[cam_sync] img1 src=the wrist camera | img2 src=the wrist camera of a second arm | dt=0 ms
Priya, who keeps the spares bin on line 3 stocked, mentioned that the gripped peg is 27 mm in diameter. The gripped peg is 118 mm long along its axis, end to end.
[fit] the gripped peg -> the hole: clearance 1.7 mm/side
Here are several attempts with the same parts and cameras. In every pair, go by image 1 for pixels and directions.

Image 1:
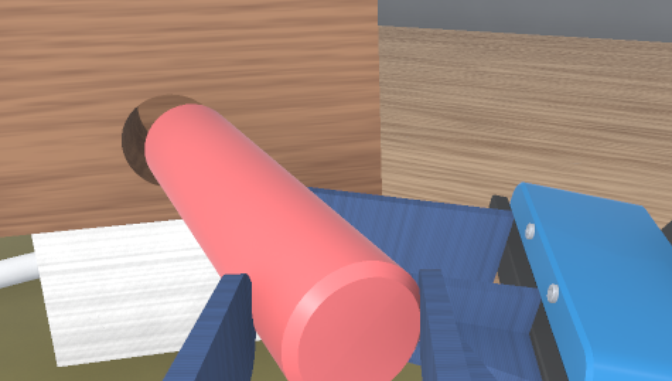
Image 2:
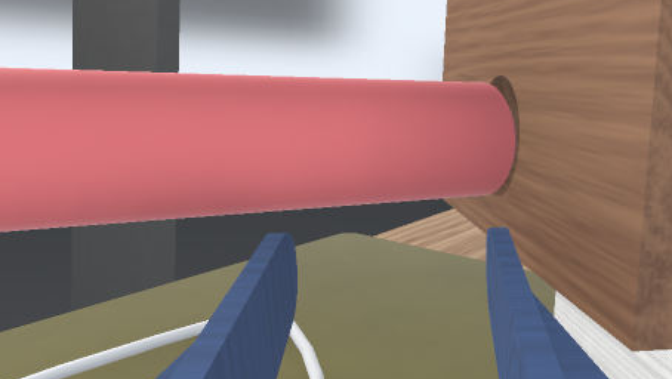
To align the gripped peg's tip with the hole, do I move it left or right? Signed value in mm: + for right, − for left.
-4.9
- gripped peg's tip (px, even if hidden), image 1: (188, 145)
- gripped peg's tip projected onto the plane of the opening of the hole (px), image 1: (189, 141)

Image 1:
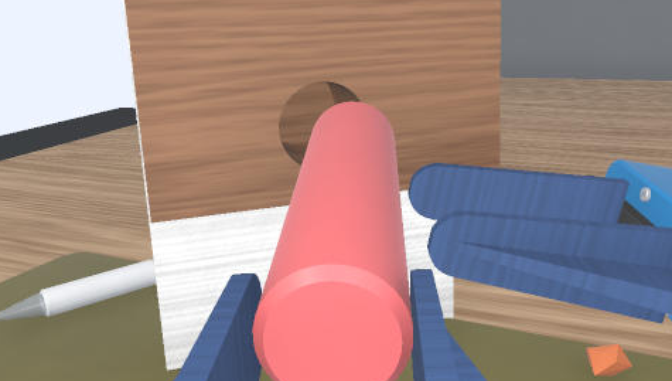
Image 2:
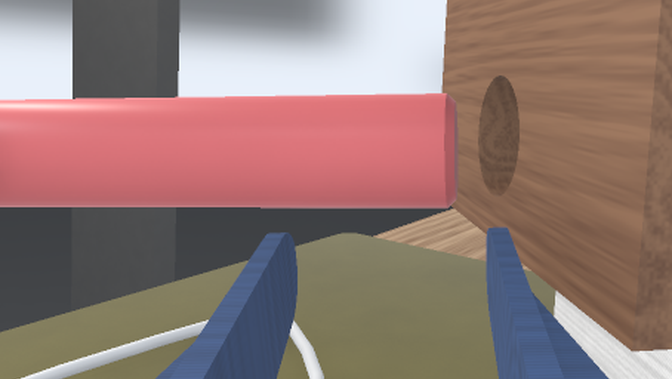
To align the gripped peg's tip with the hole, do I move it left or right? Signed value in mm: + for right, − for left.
-6.8
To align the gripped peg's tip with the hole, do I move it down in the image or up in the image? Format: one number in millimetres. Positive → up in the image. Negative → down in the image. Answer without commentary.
+2.9
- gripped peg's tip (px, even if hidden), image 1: (353, 140)
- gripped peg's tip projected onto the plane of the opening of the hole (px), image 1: (343, 133)

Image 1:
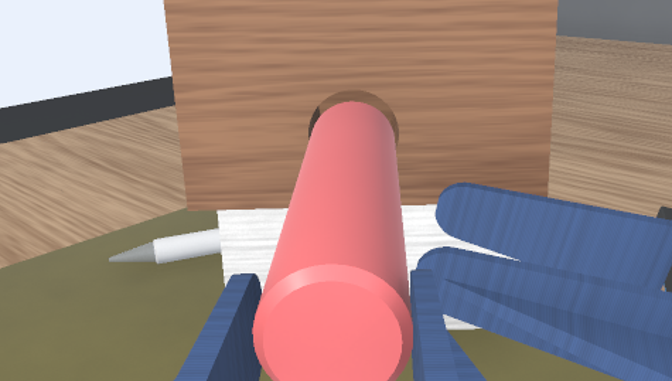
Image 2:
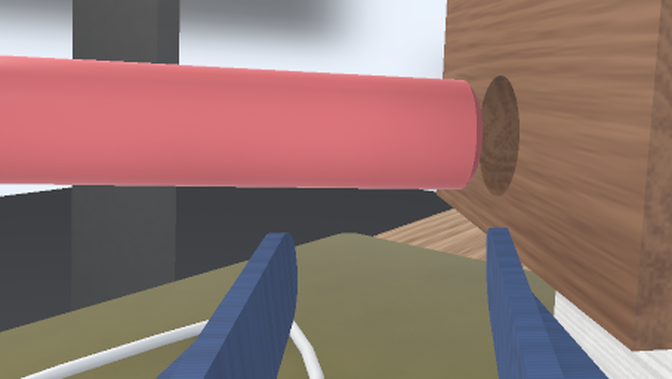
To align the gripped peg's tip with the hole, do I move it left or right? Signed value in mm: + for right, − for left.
0.0
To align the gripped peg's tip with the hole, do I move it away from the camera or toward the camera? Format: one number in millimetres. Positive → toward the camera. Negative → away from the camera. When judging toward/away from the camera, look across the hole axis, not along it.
0.0
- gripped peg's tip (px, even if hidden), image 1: (353, 140)
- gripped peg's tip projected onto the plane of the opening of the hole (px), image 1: (353, 134)

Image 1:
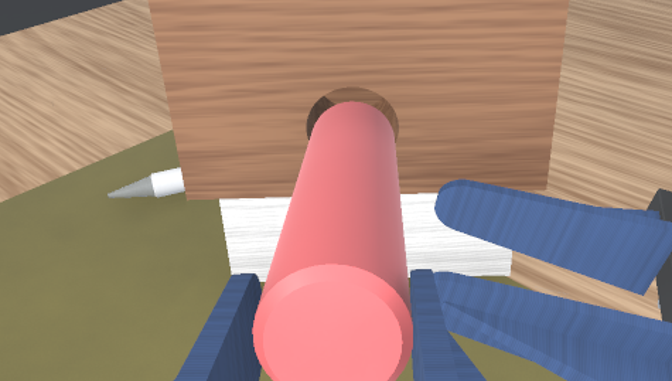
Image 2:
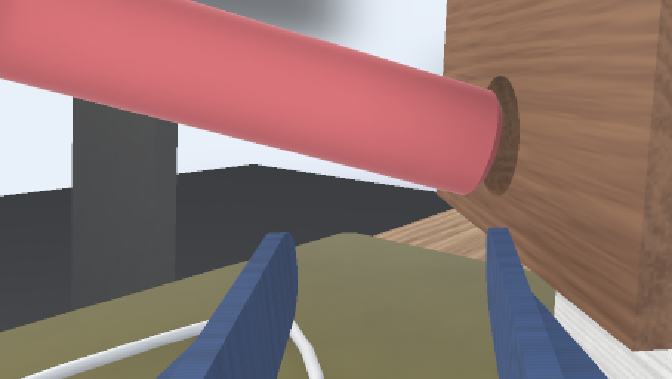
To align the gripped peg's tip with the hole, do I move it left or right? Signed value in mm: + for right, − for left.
-0.3
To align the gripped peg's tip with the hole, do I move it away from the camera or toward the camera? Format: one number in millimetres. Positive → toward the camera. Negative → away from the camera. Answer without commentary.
+2.2
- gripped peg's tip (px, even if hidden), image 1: (353, 140)
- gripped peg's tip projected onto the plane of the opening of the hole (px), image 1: (353, 135)
